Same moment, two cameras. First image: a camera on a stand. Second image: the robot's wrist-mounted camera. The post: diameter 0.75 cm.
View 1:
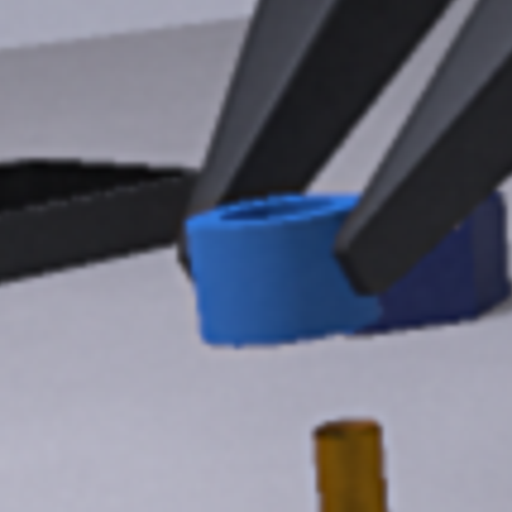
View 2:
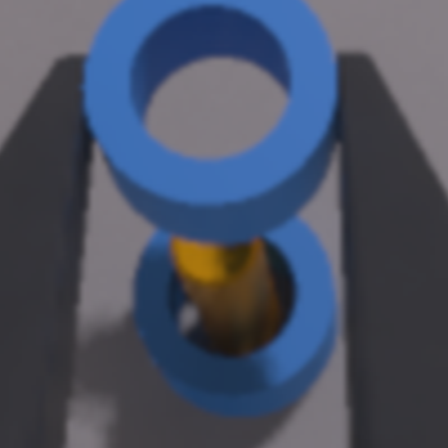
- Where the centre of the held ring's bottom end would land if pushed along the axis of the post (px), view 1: (299, 438)
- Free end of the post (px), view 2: (214, 242)
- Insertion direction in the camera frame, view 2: [0.06, 0.39, 0.92]
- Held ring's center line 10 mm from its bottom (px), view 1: (279, 233)
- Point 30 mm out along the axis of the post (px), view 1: (323, 142)
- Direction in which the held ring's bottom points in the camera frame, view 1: [0.16, 0.94, 0.29]

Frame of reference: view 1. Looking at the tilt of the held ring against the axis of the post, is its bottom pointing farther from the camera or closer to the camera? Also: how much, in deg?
1° closer
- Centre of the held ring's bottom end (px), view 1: (290, 329)

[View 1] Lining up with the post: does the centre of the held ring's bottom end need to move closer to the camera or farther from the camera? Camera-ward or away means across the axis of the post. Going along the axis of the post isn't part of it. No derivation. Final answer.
Farther

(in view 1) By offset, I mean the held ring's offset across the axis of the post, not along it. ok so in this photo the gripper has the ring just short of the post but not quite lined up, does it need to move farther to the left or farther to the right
farther to the right
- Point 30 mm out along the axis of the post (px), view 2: (177, 140)
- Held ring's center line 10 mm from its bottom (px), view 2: (212, 90)
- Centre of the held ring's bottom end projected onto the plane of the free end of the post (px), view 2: (231, 169)
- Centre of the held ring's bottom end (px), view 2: (219, 129)
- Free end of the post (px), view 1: (346, 425)

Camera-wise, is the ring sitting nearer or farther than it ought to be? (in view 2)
farther

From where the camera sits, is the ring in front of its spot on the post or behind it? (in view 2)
behind

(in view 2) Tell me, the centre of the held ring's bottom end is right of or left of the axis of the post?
Right

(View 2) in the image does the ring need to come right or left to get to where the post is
left
